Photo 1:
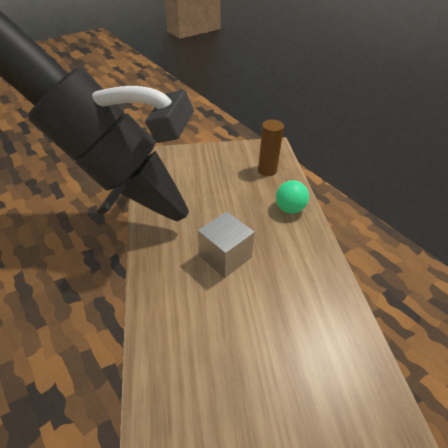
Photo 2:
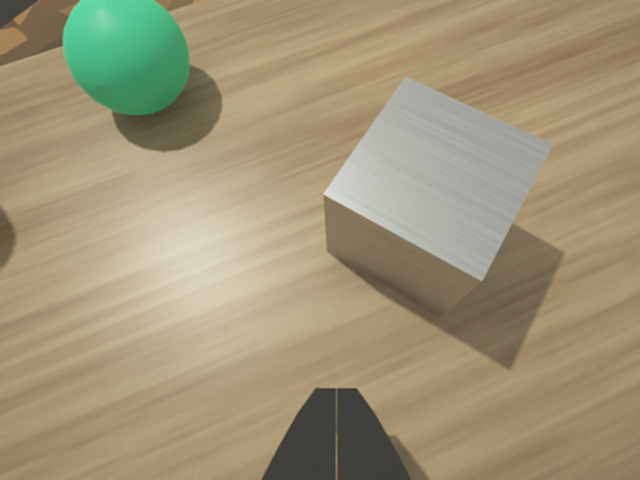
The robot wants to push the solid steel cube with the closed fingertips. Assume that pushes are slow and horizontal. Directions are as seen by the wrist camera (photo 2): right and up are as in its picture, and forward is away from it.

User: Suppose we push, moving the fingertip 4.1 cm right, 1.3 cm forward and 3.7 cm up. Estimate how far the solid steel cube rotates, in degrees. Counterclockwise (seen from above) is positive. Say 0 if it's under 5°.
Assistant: 34

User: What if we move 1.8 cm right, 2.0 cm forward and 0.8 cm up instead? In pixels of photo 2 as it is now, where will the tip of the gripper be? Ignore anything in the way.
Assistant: [397, 356]

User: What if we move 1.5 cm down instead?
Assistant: [336, 475]
